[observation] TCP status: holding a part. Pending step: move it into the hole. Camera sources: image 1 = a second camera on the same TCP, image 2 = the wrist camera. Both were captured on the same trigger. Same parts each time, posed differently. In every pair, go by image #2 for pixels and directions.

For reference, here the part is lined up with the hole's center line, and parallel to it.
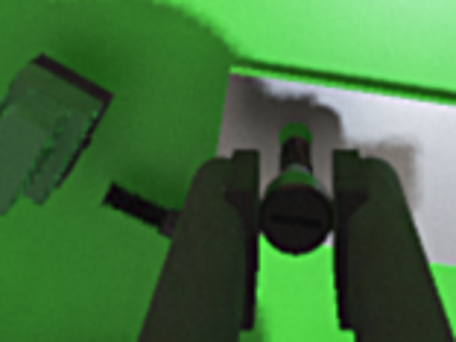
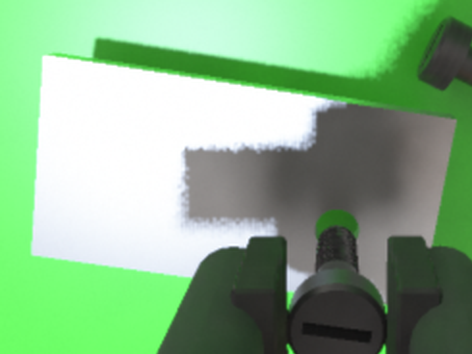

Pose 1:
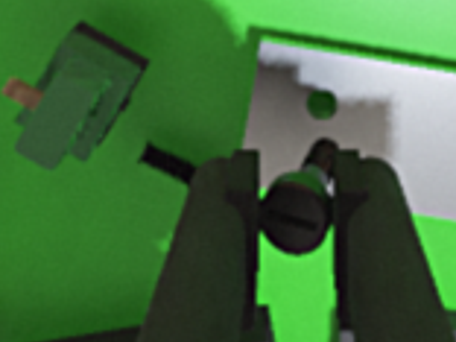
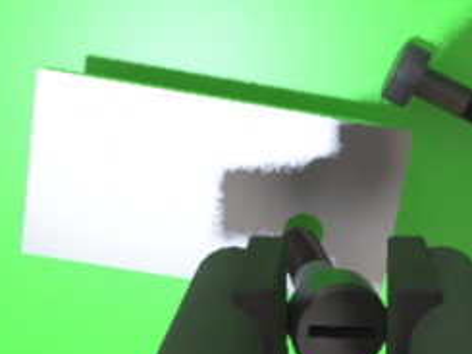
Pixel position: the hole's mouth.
[303, 233]
